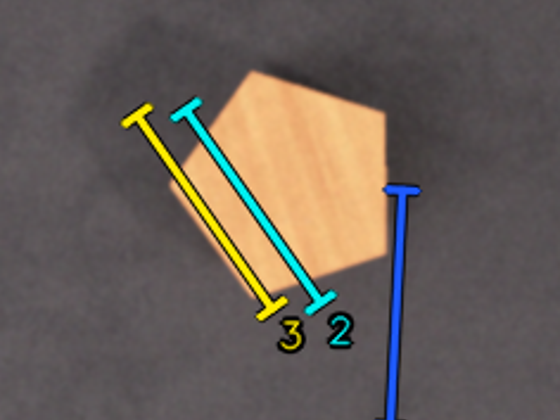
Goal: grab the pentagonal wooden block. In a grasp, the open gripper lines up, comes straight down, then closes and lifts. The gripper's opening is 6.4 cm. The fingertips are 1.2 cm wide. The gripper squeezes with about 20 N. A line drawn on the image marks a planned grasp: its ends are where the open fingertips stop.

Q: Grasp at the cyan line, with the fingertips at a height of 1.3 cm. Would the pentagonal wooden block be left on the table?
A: No
